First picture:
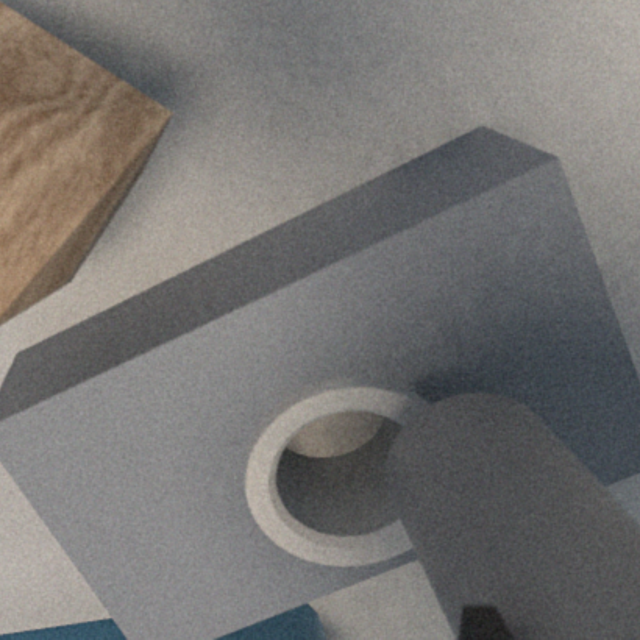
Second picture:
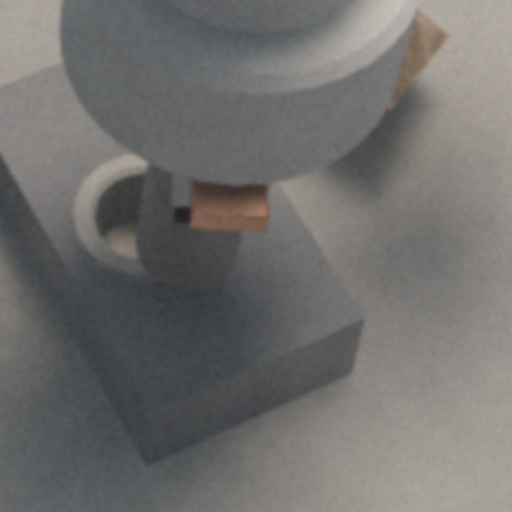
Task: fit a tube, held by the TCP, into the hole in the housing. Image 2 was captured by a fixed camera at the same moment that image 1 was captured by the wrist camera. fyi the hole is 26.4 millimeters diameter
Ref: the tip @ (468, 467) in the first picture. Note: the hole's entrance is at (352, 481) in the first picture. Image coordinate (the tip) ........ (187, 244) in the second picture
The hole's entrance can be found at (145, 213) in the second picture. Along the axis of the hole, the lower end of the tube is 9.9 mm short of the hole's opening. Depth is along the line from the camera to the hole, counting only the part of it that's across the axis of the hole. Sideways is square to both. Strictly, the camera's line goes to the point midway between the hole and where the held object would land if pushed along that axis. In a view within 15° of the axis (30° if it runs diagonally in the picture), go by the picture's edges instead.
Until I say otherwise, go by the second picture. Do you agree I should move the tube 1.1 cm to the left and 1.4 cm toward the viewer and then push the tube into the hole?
Not yet. That move goes the wrong way. Swing the tube's rear end 2 degrees to the left, pivoting on its tip. Shift the tube 1.1 cm to the left and 1.4 cm away from the viewer. Then guide it straight in.
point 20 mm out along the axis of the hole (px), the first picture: (381, 567)
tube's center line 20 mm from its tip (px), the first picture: (529, 558)
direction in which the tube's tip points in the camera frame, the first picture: [0.00, -0.29, 0.96]
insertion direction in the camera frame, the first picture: [0.01, -0.33, 0.94]
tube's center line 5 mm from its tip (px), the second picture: (189, 234)
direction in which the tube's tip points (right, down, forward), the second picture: [-0.10, 0.48, 0.87]
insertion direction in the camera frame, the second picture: [-0.06, 0.50, 0.87]
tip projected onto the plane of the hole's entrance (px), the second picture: (185, 264)
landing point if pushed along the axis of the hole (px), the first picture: (446, 431)

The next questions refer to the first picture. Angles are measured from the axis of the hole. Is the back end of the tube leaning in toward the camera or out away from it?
toward

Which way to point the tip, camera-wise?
Toward the camera.
